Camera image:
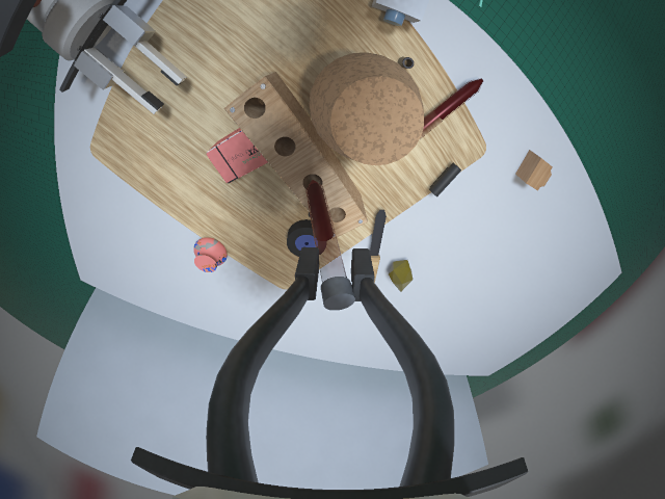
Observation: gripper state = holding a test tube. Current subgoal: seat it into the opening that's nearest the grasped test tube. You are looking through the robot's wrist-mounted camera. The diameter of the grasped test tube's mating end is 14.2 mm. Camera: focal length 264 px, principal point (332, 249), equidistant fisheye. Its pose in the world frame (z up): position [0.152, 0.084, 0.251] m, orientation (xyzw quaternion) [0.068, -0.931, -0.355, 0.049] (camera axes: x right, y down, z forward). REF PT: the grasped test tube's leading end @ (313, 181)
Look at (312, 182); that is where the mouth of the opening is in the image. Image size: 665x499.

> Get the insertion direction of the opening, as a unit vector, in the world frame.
[0.00, 0.00, -1.00]
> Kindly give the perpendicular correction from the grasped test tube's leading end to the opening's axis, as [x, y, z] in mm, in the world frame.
[0.0, 3.3, 0.0]
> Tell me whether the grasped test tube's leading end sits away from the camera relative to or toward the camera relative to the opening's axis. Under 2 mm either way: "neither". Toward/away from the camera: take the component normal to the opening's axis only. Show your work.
Leading end at (313, 181), opening at (312, 182)
Gap along the axis ≈ 4.3 mm
Pushed straight in, it lands at (313, 179)
Its miss has a component of 3.4 px toward the camera
Scale that way ≈ 1.06 px/mm
Offset = 3.4 / 1.06 = 3.2 mm
Answer: toward
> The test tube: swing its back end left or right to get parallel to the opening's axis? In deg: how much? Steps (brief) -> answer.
Leading end at (313, 181)
50 mm back along its center line: (321, 222)
If it were straight, that would be at (311, 216)
The difference has a component of 10.4 px right
At about 1.49 px/mm, that's 10.4 / 1.49 = 7.0 mm
Its back end leans asin(7.0 / 50) = 8° that way, so its leading end points left
Answer: left, 8°
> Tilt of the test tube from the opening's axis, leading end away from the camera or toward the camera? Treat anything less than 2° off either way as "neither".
toward
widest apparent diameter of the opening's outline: 20 px
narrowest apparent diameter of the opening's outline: 17 px
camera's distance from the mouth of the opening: 22.3 cm
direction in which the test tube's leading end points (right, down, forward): [-0.17, -0.74, 0.65]
